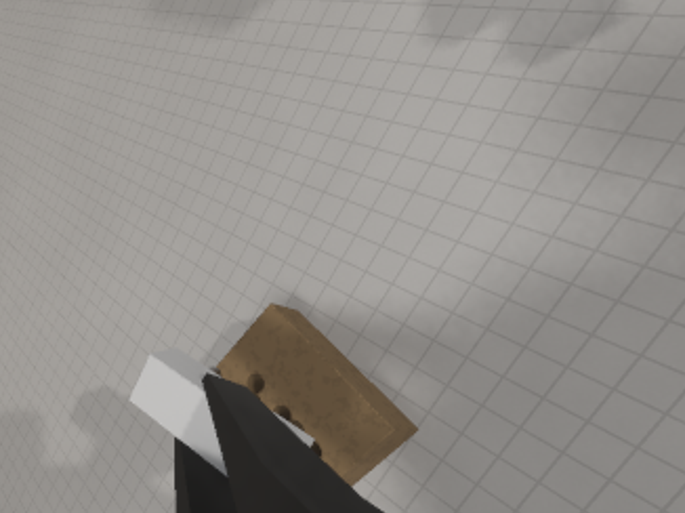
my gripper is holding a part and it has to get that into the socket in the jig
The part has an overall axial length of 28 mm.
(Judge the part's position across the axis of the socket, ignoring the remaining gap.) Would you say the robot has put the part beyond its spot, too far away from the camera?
No
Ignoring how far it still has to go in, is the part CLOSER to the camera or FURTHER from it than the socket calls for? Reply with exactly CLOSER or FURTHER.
CLOSER
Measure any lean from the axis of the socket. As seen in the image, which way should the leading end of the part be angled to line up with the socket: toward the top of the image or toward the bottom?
bottom
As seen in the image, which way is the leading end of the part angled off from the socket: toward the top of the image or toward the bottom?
top
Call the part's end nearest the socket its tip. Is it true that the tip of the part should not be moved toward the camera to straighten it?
No
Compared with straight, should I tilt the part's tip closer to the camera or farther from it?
Closer to the camera.
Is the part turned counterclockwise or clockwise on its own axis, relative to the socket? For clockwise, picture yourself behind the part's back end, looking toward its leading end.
Counterclockwise
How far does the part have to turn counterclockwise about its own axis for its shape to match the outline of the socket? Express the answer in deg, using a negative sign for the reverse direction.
-13
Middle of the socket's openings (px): (279, 415)
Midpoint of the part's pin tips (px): (252, 400)
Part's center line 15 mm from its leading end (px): (228, 412)
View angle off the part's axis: 24 degrees
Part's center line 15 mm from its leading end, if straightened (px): (216, 398)
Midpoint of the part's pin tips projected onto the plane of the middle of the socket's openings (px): (285, 402)
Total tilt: 17 degrees
